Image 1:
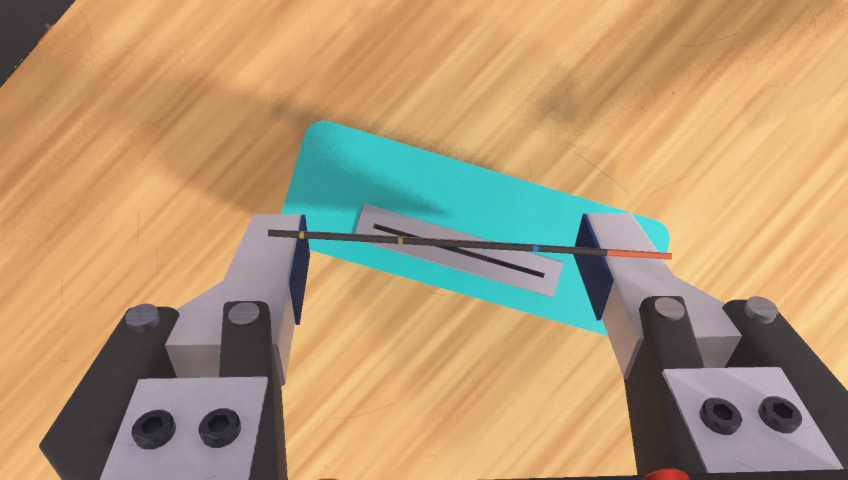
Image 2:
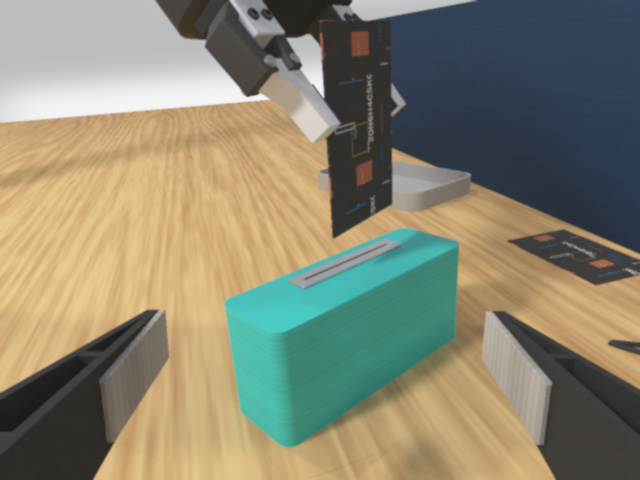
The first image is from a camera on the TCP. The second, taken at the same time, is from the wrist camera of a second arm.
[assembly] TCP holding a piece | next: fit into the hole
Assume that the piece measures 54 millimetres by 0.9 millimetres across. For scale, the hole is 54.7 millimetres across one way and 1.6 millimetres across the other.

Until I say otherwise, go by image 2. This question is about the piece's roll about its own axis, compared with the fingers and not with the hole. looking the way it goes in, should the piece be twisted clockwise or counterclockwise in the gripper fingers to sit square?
counterclockwise
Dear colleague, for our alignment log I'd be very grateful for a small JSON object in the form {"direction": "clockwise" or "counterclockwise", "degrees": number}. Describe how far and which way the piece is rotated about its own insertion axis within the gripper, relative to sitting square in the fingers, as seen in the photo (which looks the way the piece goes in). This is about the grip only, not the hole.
{"direction": "clockwise", "degrees": 4}
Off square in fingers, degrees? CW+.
+4°
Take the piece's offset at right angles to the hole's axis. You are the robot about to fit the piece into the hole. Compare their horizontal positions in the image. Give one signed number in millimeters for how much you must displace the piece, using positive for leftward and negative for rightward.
+8 mm
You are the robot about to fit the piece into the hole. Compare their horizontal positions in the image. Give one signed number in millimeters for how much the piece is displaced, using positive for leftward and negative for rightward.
-8 mm
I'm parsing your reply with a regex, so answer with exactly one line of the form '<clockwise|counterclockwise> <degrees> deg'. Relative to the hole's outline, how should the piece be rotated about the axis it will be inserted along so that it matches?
clockwise 13 deg
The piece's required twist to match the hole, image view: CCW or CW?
CW
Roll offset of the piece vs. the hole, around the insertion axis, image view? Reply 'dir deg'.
ccw 13
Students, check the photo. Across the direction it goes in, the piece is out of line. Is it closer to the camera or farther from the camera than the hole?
Farther
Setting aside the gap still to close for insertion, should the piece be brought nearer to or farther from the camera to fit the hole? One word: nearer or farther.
nearer
